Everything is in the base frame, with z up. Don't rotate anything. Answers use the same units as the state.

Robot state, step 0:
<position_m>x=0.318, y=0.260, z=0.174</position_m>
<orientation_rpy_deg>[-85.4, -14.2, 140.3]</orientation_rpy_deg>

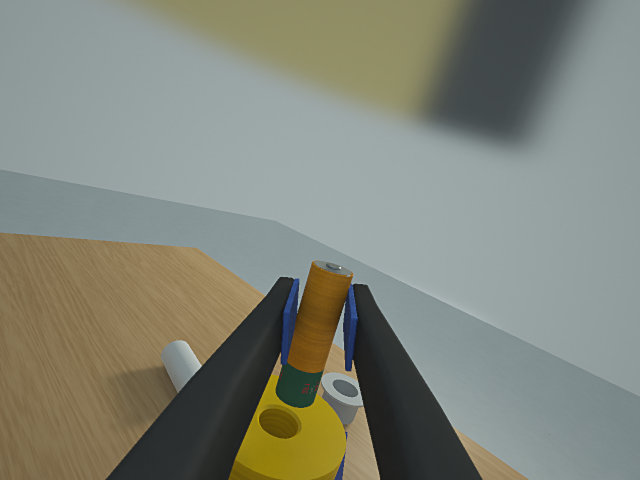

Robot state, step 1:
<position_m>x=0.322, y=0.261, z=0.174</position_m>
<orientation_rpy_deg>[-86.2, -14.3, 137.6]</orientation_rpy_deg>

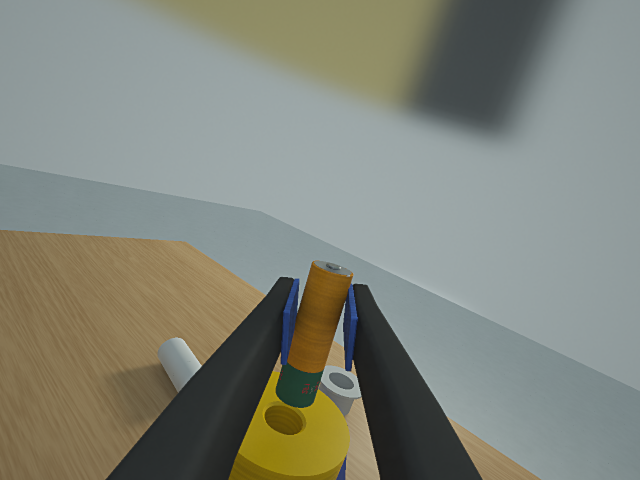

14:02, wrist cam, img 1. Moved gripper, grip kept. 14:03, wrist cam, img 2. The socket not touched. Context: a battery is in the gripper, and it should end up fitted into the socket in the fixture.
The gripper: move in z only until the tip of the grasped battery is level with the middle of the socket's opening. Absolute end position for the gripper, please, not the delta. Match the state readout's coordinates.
x=0.322, y=0.261, z=0.155
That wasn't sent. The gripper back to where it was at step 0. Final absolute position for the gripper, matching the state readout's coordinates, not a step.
x=0.318, y=0.260, z=0.174
